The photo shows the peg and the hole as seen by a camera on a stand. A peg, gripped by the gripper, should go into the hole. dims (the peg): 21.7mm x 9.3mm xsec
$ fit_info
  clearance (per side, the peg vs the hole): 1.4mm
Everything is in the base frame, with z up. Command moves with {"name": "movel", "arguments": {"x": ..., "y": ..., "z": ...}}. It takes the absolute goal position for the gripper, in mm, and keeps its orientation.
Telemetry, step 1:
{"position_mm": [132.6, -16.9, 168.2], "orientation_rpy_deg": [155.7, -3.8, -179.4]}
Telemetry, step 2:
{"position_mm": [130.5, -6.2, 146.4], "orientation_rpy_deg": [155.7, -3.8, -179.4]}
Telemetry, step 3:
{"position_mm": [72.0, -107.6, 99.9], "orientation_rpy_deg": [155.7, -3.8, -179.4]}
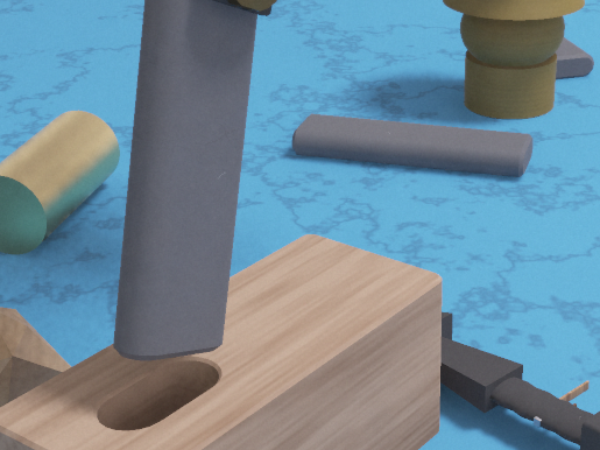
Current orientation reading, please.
[155.7, -3.8, -179.4]
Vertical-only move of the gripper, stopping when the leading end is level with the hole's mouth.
{"name": "movel", "arguments": {"x": 72.0, "y": -107.6, "z": 93.4}}
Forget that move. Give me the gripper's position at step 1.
[132.6, -16.9, 168.2]
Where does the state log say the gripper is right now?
[72.0, -107.6, 99.9]
